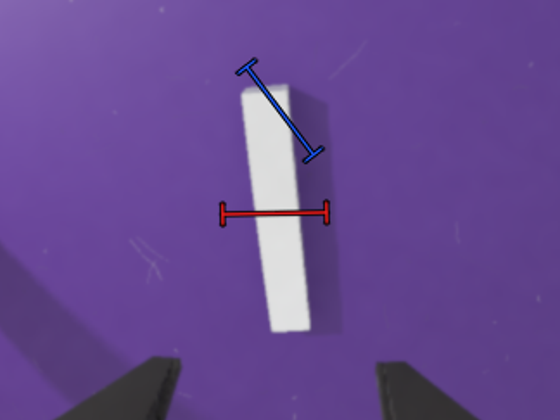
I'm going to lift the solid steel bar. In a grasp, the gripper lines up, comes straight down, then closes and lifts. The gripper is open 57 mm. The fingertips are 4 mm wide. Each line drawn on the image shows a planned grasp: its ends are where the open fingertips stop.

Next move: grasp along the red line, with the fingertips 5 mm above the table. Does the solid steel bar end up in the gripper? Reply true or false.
true
